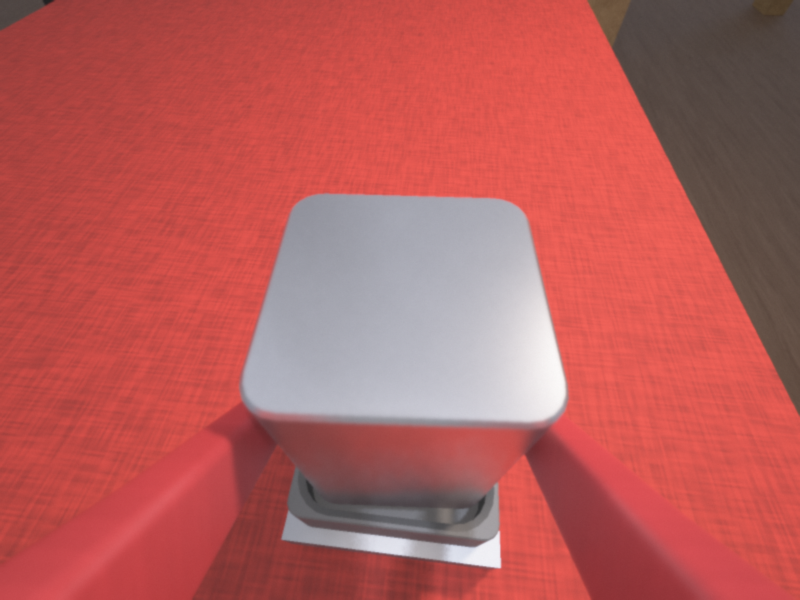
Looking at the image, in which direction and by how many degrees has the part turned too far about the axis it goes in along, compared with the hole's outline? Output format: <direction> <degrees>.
counterclockwise 4
